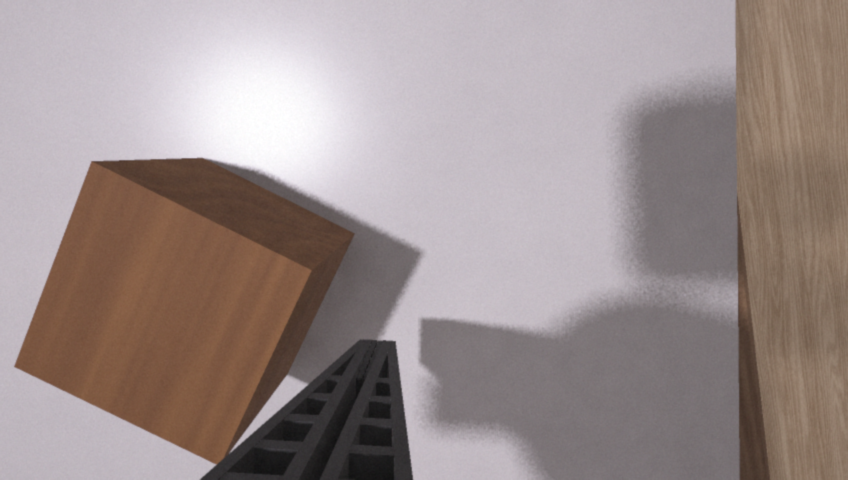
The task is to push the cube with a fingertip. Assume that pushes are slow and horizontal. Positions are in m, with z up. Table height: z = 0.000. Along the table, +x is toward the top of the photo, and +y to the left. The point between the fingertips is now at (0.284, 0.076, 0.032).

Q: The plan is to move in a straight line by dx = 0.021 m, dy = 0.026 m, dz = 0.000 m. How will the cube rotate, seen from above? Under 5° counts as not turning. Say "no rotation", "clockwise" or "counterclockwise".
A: counterclockwise

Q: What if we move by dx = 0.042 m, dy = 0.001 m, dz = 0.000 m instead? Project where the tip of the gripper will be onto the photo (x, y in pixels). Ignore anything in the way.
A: (371, 202)
